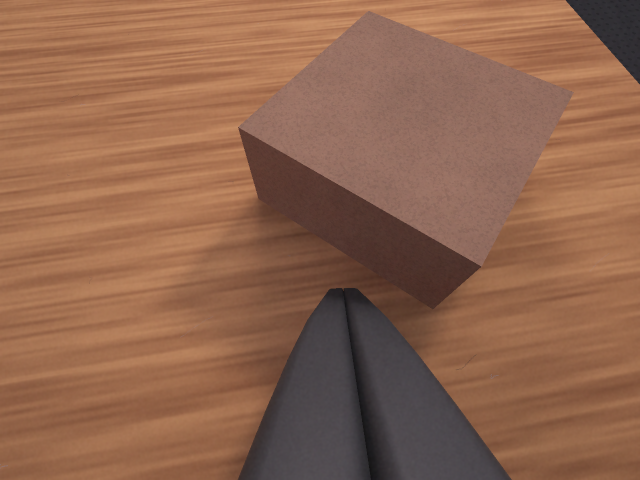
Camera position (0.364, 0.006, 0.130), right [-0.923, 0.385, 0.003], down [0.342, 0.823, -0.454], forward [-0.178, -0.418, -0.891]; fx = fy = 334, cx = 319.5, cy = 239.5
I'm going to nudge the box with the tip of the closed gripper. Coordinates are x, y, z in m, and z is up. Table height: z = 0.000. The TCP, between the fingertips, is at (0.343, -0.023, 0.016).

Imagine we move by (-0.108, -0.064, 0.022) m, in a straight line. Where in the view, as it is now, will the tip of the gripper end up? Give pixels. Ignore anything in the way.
(513, 56)

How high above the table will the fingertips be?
0.038 m

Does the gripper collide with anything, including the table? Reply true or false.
true

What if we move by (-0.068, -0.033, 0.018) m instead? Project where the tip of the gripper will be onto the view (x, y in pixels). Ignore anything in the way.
(472, 140)

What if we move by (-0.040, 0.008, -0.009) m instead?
(442, 283)

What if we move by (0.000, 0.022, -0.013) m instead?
(365, 361)

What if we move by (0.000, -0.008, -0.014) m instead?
(331, 288)
